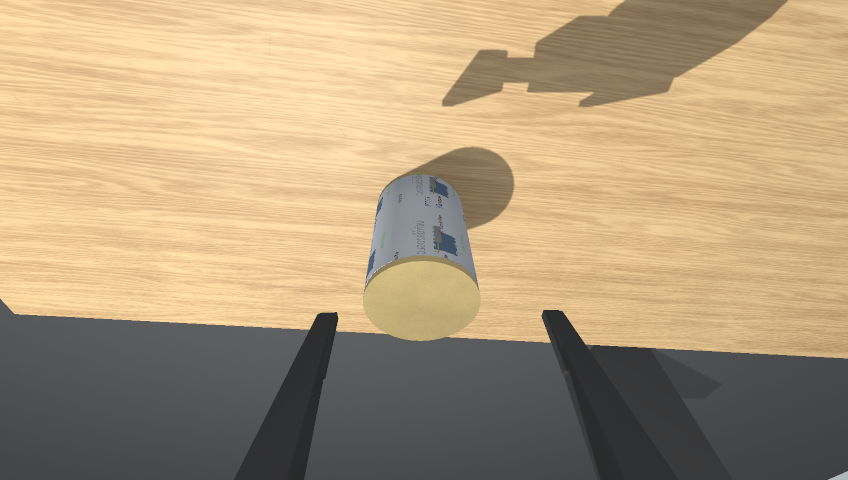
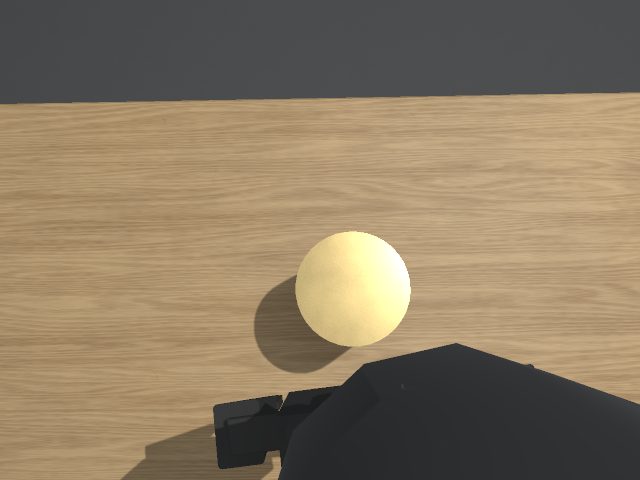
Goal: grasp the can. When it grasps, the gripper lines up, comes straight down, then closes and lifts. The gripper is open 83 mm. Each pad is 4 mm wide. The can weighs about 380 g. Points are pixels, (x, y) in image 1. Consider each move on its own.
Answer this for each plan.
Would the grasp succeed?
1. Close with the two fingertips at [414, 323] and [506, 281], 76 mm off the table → No.
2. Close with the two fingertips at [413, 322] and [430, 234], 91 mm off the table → Yes.
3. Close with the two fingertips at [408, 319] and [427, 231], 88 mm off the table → Yes.
